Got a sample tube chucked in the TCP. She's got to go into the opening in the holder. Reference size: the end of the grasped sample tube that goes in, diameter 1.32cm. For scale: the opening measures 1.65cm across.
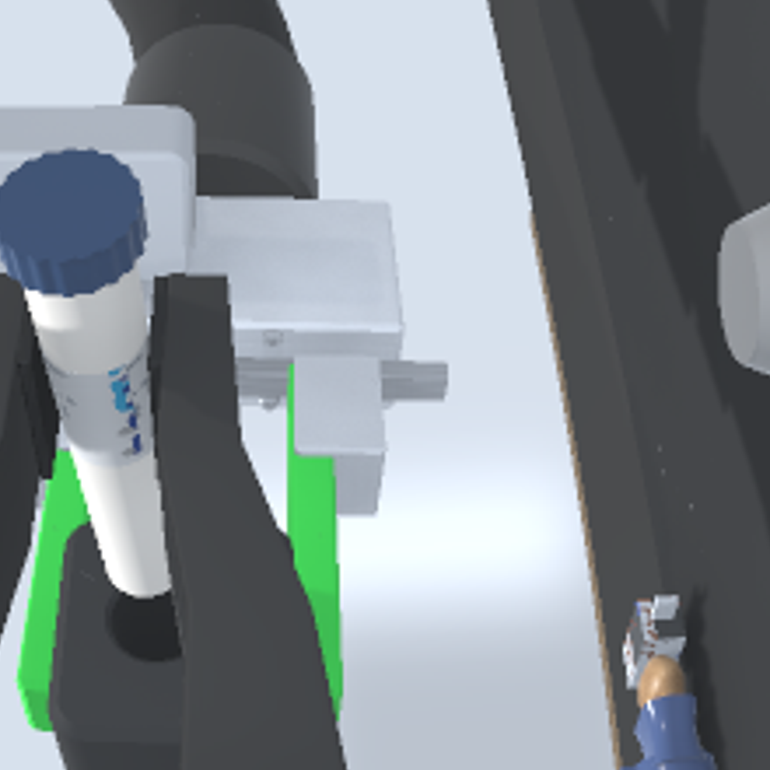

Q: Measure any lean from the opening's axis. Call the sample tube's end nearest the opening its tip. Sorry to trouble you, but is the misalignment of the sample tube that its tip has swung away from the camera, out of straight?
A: Yes
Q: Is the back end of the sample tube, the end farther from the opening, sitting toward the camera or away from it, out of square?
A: Toward the camera
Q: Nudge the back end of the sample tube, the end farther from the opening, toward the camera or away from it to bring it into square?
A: Away from it
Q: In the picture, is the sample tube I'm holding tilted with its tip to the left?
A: No
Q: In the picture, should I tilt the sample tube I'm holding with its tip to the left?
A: Yes
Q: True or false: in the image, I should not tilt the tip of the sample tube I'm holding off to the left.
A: False
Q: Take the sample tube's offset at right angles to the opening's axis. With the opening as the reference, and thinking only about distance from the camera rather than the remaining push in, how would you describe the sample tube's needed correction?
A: Closer to the camera
